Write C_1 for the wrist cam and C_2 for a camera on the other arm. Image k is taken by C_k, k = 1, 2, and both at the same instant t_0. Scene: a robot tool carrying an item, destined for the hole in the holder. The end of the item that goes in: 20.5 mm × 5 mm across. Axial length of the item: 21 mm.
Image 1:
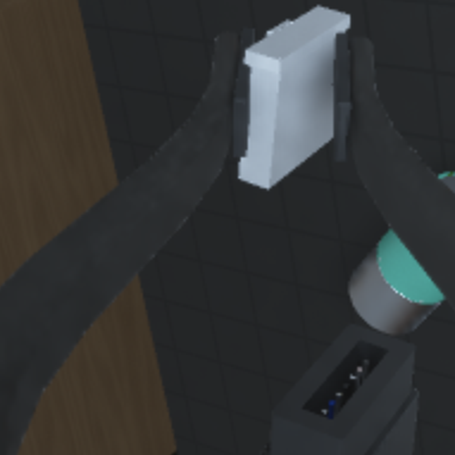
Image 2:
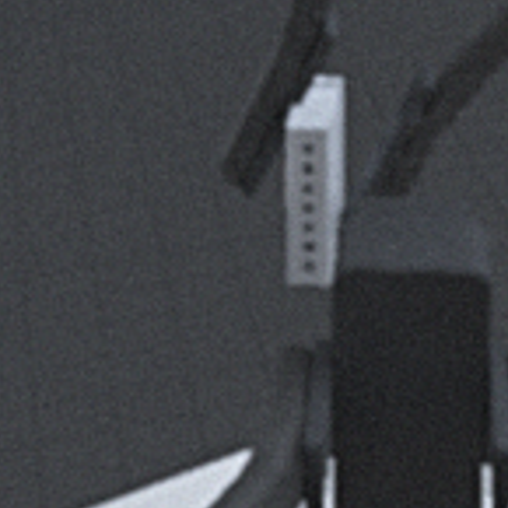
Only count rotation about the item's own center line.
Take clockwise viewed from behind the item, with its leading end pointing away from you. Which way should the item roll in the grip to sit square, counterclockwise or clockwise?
counterclockwise

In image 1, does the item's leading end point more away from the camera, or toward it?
away

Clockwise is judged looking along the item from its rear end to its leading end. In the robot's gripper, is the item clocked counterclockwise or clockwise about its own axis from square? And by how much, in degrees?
clockwise, 27°
